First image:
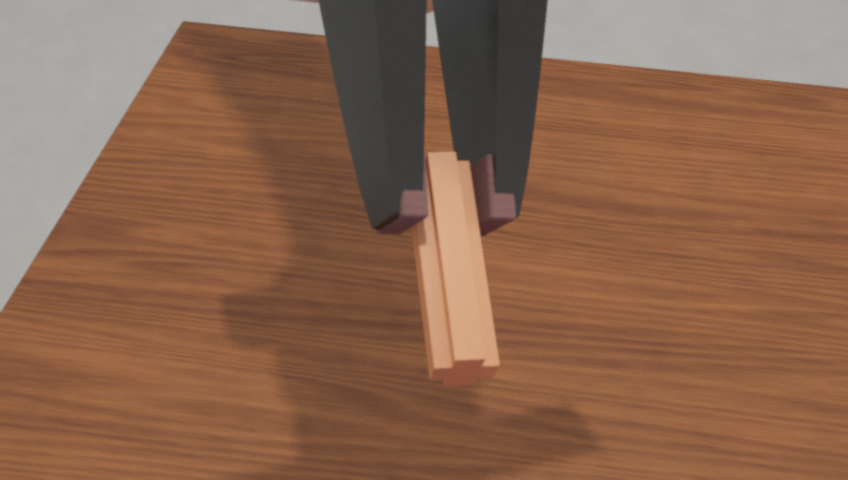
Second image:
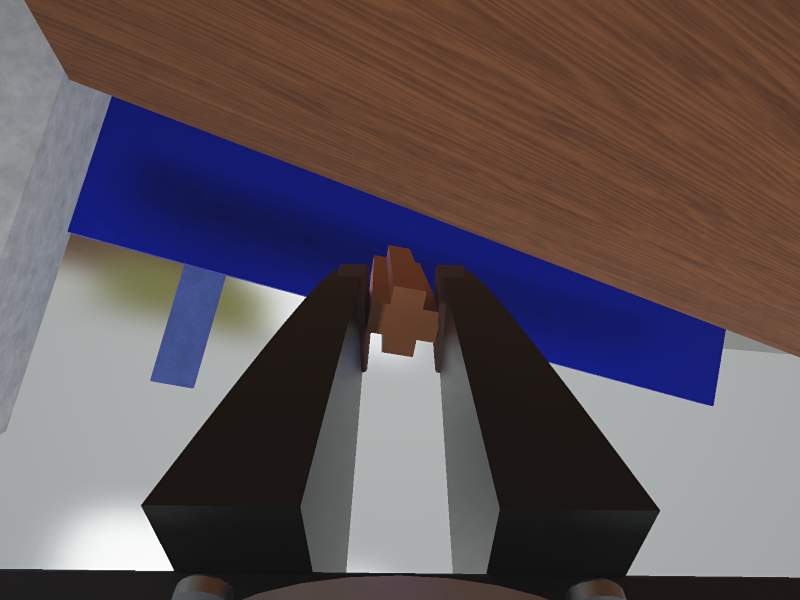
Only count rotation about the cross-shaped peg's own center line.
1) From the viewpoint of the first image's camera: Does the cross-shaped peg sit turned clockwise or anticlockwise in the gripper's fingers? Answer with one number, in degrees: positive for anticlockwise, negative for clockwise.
10
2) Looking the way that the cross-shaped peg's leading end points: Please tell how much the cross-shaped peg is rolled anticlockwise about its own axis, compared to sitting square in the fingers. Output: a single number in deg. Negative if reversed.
-10
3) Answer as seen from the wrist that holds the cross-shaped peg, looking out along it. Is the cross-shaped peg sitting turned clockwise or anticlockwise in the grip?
clockwise
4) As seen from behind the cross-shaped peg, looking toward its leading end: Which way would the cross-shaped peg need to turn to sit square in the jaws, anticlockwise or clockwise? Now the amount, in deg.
anticlockwise, 10 degrees
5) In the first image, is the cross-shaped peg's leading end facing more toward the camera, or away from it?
toward
